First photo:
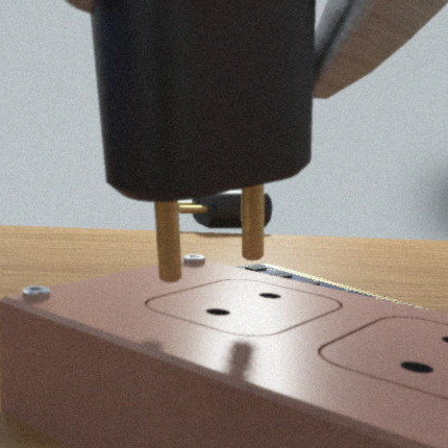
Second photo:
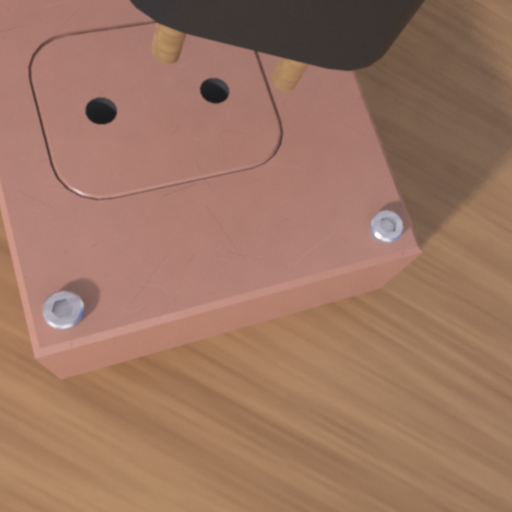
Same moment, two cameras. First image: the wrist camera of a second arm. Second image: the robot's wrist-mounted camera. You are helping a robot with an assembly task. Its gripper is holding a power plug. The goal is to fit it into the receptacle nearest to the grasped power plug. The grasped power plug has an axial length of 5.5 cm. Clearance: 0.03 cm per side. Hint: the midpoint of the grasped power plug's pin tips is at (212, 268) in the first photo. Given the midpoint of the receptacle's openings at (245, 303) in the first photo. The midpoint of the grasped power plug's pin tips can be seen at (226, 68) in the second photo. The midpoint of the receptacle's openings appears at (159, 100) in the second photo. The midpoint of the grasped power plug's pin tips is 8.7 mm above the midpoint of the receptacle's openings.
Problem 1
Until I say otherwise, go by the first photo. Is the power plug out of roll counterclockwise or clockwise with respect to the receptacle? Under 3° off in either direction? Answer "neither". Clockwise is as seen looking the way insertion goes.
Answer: clockwise

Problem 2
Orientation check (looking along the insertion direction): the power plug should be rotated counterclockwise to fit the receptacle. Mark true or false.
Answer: True

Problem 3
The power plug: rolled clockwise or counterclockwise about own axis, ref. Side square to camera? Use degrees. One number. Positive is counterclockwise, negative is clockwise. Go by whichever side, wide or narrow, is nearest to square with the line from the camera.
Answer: 32.7
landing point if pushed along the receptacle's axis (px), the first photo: (209, 311)
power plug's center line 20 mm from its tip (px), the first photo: (209, 165)
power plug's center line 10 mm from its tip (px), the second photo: (242, 27)
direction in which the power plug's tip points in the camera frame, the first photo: [0.07, 0.92, 0.39]
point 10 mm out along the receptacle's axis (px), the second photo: (158, 66)

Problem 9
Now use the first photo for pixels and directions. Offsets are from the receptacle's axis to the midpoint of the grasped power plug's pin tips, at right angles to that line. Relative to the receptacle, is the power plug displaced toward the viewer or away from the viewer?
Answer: Toward the viewer

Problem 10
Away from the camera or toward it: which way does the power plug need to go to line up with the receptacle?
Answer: away
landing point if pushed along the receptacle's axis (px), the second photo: (221, 96)

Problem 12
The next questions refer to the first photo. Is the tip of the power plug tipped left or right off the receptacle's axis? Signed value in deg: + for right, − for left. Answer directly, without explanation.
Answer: 5.3

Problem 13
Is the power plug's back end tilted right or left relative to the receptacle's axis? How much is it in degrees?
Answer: 5.3° left
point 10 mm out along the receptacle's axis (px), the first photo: (249, 256)

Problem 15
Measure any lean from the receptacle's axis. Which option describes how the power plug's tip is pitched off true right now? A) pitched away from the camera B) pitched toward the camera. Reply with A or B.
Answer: A

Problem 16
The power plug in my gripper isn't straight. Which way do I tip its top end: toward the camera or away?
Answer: Away from the camera.
